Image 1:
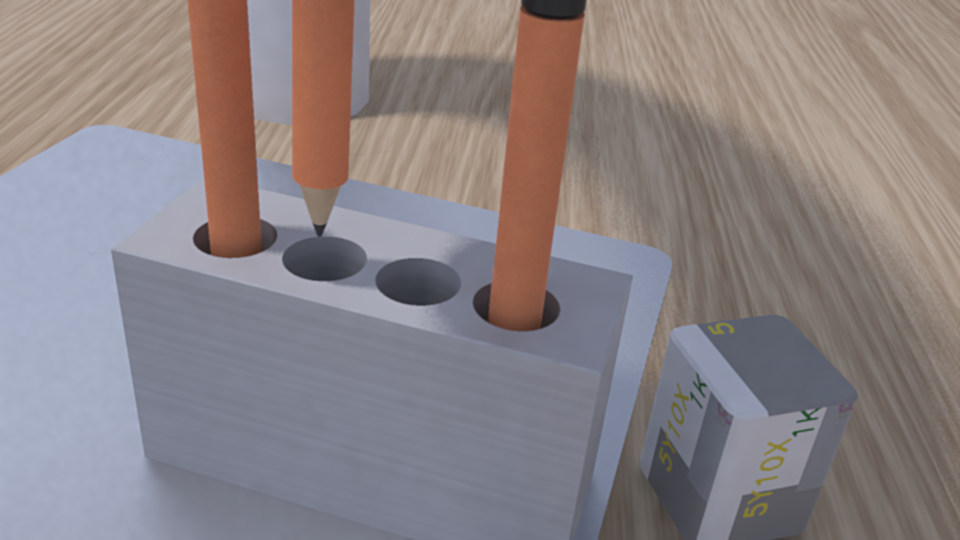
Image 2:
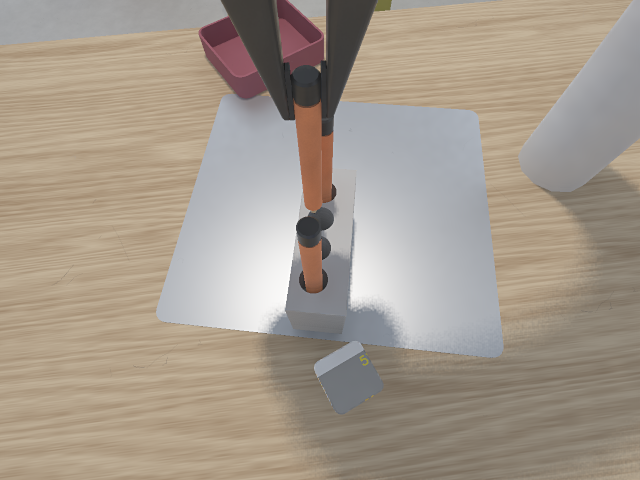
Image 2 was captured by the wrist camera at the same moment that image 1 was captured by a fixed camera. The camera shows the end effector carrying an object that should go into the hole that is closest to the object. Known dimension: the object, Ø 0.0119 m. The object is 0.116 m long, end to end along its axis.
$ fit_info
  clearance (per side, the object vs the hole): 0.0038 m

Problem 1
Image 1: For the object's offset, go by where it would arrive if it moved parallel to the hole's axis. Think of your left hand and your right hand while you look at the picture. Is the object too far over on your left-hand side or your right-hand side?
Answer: It's too far over on the left-hand side.
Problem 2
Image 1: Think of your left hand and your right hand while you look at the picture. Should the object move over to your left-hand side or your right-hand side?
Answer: It should move over to the right-hand side.
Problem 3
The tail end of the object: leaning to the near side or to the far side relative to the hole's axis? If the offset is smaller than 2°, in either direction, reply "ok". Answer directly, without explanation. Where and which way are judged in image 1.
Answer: ok
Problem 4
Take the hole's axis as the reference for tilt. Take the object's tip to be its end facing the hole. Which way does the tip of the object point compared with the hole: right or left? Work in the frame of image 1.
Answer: Left
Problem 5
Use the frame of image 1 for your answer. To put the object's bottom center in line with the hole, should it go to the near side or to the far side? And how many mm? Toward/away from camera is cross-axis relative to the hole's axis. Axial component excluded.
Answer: 4.5 mm to the far side
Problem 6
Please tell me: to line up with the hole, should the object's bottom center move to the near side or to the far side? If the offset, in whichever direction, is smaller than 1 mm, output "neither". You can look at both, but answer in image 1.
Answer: Far side
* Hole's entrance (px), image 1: (324, 258)
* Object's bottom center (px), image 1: (319, 235)
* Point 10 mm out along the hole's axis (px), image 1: (324, 220)
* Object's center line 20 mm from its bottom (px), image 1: (320, 154)
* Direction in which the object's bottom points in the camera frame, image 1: [-0.11, 0.83, 0.55]
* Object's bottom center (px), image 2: (313, 213)
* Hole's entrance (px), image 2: (320, 218)
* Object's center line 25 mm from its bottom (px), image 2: (312, 194)
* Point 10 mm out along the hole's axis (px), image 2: (320, 211)
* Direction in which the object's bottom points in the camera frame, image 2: [0.01, 0.39, 0.92]
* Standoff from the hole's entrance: 8.9 mm
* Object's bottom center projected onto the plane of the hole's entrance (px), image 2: (314, 219)
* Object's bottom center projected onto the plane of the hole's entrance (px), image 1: (320, 268)
